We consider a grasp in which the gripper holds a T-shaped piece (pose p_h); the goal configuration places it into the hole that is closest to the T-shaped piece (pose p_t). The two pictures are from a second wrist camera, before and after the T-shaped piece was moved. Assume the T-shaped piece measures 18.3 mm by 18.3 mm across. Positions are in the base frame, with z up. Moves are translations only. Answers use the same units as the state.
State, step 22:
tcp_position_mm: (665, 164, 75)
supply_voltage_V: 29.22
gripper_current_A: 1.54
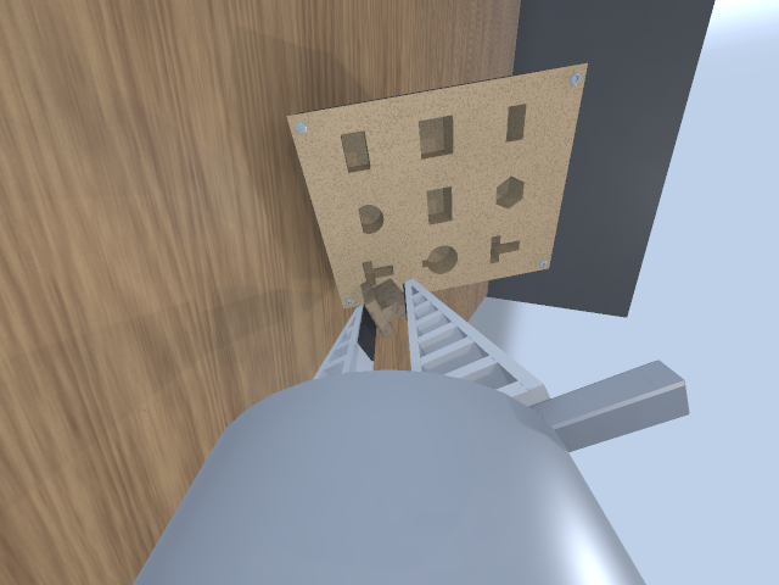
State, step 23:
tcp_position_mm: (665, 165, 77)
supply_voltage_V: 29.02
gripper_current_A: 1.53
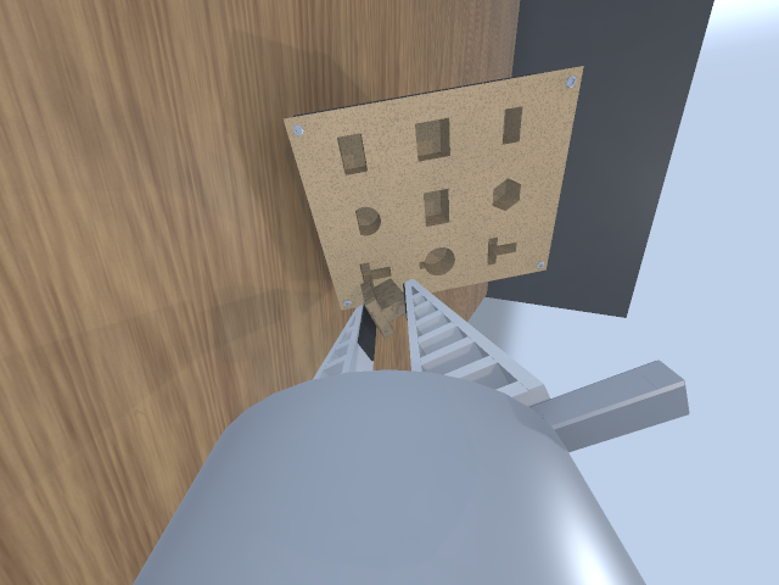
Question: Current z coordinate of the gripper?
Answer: 77 mm

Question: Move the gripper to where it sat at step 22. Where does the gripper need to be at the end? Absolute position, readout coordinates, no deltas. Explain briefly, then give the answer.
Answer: Now at (665, 165, 77)
Move by (0, -1, -2)
x: 665 + 0 = 665
y: 165 - 1 = 164
z: 77 - 2 = 75
Final answer: (665, 164, 75)

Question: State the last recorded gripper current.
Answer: 1.53 A
